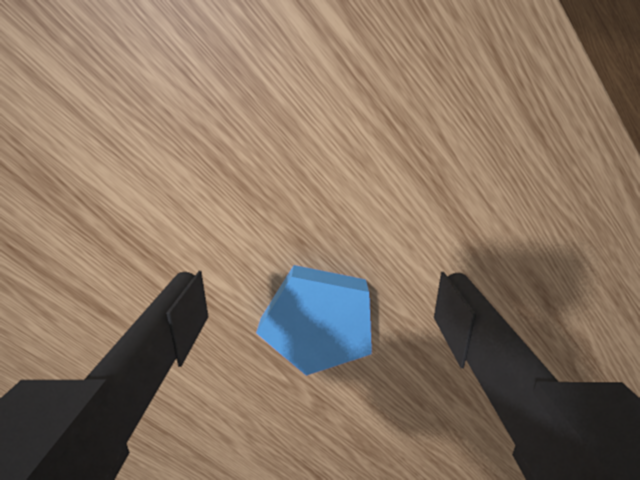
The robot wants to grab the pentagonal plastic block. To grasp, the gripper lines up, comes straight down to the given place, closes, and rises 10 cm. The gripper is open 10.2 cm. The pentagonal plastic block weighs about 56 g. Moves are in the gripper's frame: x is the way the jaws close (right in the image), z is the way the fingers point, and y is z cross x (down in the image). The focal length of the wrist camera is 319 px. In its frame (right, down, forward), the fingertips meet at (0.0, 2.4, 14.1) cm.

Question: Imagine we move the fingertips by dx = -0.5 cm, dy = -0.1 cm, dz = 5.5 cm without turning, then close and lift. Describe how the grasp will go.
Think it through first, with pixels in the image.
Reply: Open fingertips: (228, 243) and (398, 243)
Their height above the table: 0.7 cm
Way in: clear.
Between the pads: nothing. They close 0.6 cm to the side of it.
Answer: The fingers miss it, and close on air.

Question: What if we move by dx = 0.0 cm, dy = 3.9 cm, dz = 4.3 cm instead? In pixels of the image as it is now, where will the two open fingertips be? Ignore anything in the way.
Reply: (237, 310) and (404, 311)

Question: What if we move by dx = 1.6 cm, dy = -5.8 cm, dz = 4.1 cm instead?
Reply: (250, 147) and (457, 147)

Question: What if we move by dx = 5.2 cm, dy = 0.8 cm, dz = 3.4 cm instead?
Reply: (322, 274) and (508, 275)
